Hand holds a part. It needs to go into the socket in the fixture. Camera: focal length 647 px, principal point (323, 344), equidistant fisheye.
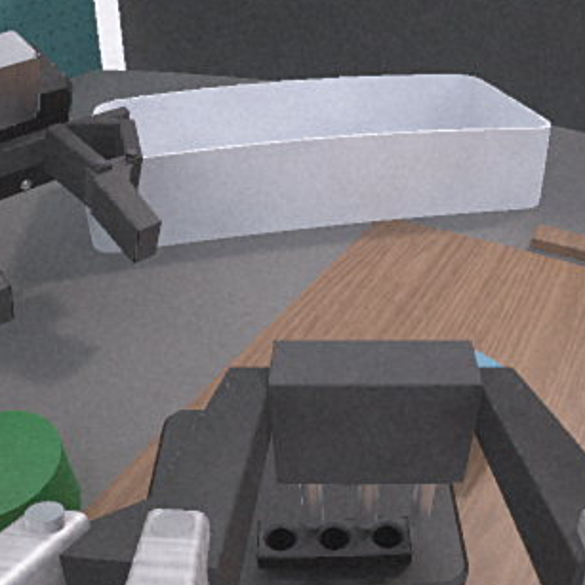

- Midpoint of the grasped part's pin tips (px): (366, 520)
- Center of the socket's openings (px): (333, 536)
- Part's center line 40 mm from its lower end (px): (373, 388)
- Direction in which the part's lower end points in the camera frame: [0.01, 0.79, 0.61]
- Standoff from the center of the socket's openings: 1.8 mm
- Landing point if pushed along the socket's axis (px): (365, 525)
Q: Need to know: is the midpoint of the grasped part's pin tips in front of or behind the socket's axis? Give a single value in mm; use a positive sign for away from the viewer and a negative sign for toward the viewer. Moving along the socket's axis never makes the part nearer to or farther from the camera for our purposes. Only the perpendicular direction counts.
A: +3.3
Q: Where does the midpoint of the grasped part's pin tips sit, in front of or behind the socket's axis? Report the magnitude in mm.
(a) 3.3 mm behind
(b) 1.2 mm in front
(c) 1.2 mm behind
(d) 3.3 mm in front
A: a
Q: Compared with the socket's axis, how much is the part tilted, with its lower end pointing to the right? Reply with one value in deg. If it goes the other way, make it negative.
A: 0
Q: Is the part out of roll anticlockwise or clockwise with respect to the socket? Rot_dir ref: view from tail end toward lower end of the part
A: Clockwise
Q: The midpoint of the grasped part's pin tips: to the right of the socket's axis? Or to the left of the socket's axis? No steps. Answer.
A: Right
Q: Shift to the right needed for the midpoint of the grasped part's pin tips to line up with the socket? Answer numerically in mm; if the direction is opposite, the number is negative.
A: -7.1
